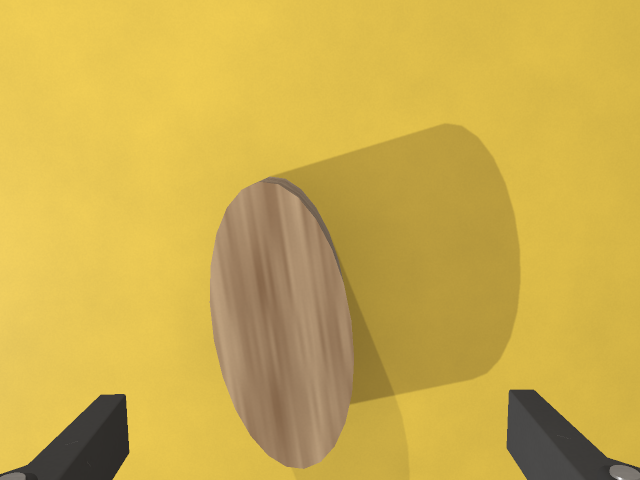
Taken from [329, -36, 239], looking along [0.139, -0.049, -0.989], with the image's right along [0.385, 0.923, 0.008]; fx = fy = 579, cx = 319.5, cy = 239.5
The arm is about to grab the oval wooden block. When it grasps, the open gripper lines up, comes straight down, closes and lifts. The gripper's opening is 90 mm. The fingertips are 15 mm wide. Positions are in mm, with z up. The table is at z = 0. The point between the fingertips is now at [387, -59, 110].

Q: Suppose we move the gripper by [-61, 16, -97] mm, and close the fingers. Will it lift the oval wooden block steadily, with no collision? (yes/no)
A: no

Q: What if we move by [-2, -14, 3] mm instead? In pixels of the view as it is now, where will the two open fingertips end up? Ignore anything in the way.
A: [63, 445] and [451, 440]

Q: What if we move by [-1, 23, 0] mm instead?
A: [215, 383] and [598, 379]

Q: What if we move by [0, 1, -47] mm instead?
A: [177, 354] and [461, 351]

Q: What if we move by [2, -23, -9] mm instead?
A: [59, 447] and [413, 442]

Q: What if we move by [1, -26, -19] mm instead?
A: [63, 429] and [395, 425]

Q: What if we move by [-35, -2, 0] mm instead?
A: [51, 293] and [445, 289]
